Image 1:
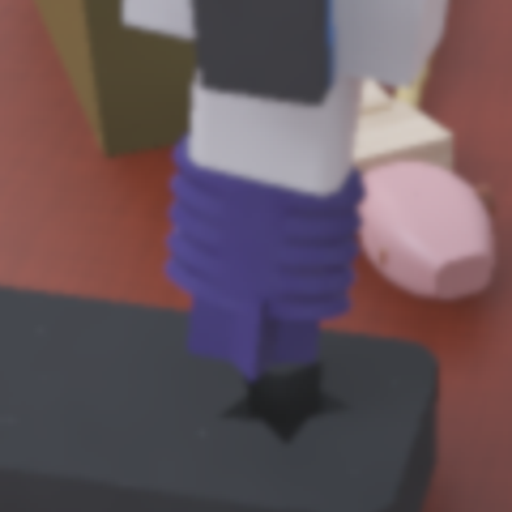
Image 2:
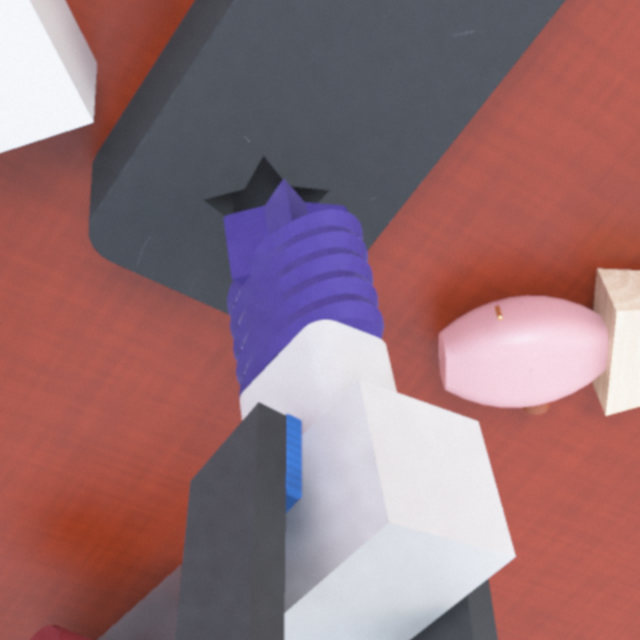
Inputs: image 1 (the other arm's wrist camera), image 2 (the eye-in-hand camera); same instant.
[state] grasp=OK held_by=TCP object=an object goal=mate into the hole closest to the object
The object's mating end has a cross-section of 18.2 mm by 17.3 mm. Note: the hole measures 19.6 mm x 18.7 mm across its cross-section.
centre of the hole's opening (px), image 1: (284, 399)
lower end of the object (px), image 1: (251, 346)
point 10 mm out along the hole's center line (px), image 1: (280, 345)
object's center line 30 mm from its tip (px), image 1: (272, 158)
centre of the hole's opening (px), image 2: (268, 212)
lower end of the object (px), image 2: (285, 224)
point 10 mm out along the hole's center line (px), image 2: (273, 248)
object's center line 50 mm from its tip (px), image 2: (334, 495)
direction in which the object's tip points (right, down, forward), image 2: [-0.22, -0.76, 0.61]
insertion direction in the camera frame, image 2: [-0.20, -0.64, 0.75]
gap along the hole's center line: 9 mm
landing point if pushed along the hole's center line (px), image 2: (280, 191)
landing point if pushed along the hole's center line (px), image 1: (255, 396)
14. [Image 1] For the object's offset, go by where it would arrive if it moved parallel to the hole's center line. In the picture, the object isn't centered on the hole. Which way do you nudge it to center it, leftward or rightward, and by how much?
Rightward, 4 mm
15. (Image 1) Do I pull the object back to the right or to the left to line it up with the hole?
right
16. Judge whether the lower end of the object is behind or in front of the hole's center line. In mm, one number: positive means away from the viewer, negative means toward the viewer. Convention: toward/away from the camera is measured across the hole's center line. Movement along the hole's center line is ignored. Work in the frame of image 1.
1
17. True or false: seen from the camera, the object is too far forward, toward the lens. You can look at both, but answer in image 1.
False
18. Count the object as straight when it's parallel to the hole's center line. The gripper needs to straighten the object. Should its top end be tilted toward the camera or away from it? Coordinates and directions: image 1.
toward
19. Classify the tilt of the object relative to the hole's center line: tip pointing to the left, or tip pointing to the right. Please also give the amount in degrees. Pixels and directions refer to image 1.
left, 9.2 degrees
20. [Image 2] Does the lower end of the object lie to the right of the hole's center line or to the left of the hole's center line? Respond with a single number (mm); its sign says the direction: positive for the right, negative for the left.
2
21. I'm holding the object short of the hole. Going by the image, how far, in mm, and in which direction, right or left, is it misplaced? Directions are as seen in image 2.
2 mm, right
